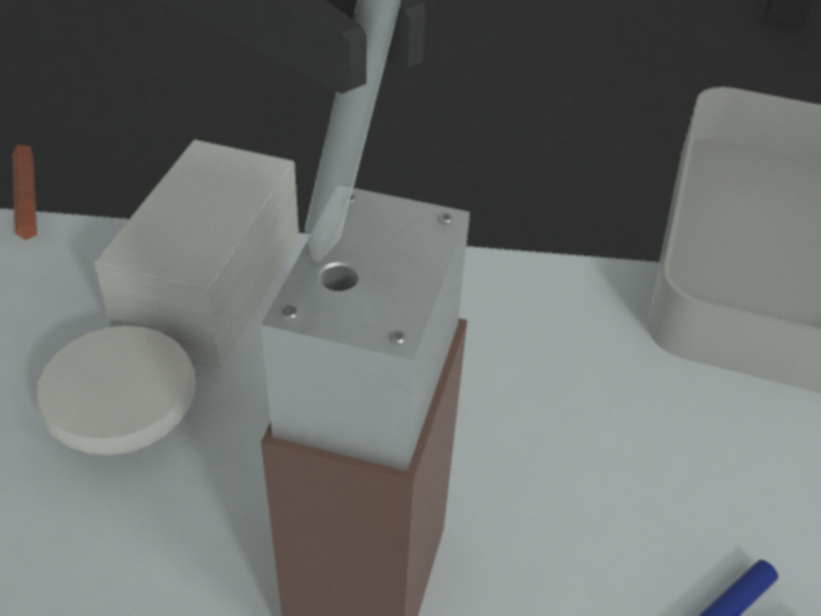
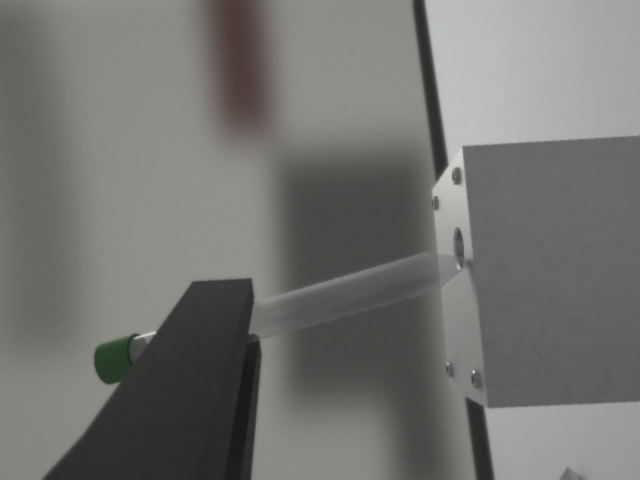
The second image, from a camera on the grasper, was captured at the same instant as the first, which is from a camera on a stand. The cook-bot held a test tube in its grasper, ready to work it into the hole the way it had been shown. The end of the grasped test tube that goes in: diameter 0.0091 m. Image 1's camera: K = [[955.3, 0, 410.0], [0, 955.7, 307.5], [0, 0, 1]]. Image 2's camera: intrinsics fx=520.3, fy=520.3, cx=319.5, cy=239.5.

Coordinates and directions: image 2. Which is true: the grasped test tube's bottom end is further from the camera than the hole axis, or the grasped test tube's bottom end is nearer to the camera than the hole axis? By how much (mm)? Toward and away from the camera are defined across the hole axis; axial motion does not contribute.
Nearer, 8.1 mm
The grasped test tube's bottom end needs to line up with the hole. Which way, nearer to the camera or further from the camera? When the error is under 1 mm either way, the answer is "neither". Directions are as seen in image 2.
Further
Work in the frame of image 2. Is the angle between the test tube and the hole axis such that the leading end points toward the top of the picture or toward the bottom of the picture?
Up
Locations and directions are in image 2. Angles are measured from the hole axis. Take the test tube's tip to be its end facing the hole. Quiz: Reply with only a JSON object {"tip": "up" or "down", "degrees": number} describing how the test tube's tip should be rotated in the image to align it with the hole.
{"tip": "down", "degrees": 13}
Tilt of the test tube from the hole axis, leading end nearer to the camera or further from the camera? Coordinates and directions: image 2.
Nearer
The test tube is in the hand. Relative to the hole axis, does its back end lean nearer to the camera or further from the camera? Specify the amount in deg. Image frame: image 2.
Further, 8°
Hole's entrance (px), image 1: [339, 276]
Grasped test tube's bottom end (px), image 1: [316, 258]
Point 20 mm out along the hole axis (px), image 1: [337, 216]
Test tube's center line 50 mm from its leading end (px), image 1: [359, 82]
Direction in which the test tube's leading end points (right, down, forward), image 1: [-0.25, 0.79, 0.56]
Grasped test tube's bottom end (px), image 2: [465, 261]
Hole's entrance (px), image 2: [458, 248]
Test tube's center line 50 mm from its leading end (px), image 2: [264, 318]
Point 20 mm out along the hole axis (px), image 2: [377, 253]
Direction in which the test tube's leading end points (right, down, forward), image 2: [0.95, -0.29, -0.15]
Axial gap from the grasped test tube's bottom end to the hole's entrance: 0.5 mm
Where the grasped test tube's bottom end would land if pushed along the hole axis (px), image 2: [467, 261]
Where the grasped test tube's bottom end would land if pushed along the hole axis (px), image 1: [316, 260]
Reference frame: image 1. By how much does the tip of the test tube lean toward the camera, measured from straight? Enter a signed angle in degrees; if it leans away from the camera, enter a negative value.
8°
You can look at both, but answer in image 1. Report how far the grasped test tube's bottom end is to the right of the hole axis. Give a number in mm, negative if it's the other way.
-5.7
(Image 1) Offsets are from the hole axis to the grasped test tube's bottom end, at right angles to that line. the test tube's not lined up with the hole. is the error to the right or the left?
to the left
